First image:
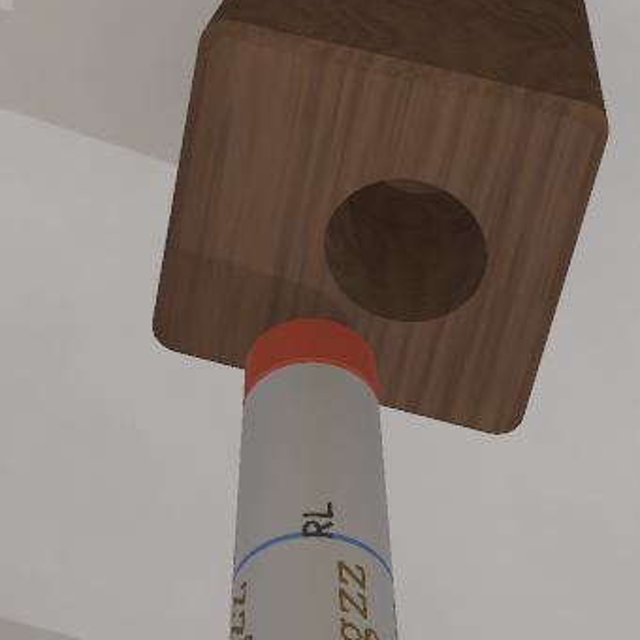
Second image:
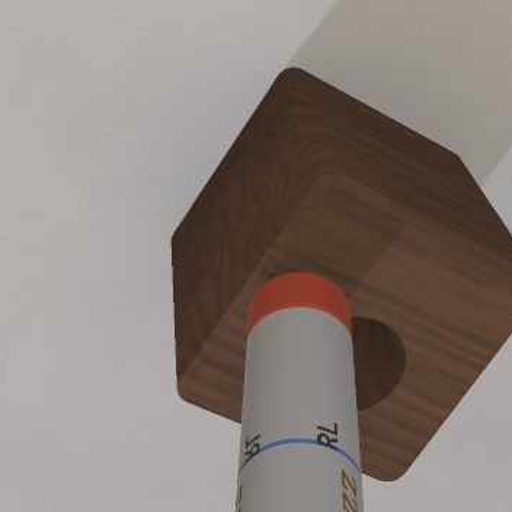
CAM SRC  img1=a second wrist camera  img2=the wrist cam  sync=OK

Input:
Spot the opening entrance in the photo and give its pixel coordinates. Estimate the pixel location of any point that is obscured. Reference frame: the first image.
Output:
[404, 252]

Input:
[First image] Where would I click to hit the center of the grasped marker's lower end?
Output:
[310, 365]

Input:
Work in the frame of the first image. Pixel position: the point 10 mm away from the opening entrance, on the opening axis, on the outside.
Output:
[399, 292]

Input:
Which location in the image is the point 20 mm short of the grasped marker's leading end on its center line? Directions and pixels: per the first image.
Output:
[311, 478]

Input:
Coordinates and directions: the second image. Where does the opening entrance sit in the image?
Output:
[349, 366]

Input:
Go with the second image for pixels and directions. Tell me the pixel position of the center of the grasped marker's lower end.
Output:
[299, 308]

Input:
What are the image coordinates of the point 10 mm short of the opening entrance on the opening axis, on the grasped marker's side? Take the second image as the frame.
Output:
[360, 403]

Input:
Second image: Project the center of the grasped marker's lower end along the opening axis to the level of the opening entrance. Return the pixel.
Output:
[295, 293]

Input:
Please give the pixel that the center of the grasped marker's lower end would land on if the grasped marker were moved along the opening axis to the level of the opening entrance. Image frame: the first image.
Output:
[315, 345]

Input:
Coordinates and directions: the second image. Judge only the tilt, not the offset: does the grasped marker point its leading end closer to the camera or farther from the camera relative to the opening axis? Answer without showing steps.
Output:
closer

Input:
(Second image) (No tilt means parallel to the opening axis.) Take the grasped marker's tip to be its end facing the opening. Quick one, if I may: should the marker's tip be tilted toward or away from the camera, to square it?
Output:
Away

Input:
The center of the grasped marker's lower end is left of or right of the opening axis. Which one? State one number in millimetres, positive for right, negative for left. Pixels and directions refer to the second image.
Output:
-6.3

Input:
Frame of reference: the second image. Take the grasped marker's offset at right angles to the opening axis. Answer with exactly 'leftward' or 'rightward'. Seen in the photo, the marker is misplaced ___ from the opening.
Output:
leftward

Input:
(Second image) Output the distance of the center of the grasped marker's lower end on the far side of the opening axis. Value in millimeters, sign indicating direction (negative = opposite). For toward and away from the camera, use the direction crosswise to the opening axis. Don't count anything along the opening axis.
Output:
-20.0

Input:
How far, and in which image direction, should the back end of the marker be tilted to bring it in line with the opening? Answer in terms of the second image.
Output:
10.0° to the right

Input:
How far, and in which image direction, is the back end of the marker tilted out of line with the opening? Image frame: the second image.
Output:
10.0° to the left

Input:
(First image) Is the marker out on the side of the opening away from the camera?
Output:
Yes

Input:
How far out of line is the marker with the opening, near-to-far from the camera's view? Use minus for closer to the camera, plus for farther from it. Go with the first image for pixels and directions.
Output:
+18.5 mm
